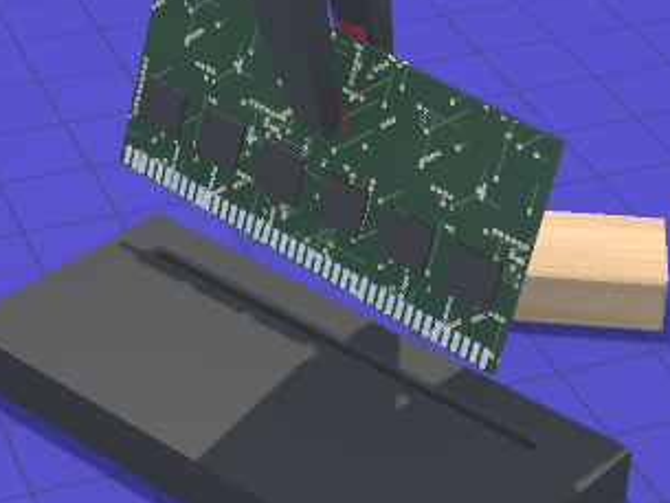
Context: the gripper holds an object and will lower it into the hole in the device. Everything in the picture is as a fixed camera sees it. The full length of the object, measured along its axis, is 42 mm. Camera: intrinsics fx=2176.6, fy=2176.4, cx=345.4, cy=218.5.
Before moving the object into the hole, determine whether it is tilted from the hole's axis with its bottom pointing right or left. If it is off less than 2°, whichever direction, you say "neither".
left

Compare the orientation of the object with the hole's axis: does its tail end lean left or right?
right
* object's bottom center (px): [296, 261]
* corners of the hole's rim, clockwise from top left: [158, 254], [165, 250], [532, 437], [524, 443]

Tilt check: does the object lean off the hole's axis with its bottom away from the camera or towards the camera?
towards

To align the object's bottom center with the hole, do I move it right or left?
right

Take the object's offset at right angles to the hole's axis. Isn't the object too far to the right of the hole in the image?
No

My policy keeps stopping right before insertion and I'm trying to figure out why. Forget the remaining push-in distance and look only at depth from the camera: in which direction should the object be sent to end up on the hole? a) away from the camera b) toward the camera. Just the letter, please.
b

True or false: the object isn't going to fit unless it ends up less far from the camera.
True
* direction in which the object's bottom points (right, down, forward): [-0.23, 0.89, 0.39]
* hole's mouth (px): [334, 340]
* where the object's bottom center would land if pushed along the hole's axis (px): [295, 319]
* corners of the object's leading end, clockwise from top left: [126, 166], [132, 165], [486, 367], [480, 369]
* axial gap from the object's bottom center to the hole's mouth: 12 mm
